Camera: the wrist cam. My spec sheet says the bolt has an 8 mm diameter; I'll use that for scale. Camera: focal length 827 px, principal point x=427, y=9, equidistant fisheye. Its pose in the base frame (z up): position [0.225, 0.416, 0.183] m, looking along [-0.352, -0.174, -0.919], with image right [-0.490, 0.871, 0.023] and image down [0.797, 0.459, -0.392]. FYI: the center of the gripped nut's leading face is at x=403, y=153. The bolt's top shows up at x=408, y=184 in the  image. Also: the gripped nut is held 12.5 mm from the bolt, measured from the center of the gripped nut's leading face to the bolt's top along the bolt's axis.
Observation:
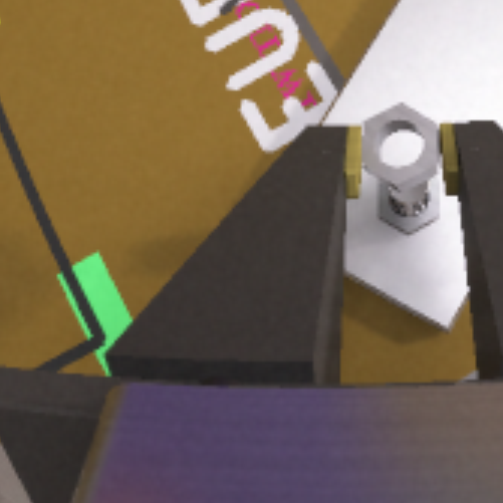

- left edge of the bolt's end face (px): x=388, y=184
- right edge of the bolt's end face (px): x=428, y=184
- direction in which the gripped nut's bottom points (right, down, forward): [0.10, 0.42, 0.90]
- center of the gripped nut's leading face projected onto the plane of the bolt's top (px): x=404, y=168
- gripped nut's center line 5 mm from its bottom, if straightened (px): x=403, y=146
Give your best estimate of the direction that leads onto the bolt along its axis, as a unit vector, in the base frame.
[0.00, 0.00, -1.00]
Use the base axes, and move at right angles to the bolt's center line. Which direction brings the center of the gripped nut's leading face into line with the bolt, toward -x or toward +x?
+x
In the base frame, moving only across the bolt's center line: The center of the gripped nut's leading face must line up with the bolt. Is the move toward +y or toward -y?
+y
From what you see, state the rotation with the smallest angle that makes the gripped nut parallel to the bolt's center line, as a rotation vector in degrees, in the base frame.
[-7, -2, 0]
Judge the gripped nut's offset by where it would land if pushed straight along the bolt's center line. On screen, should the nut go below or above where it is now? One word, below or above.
below
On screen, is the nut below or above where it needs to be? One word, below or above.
above
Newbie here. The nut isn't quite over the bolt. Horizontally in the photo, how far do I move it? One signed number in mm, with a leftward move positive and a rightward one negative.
-1.0 mm
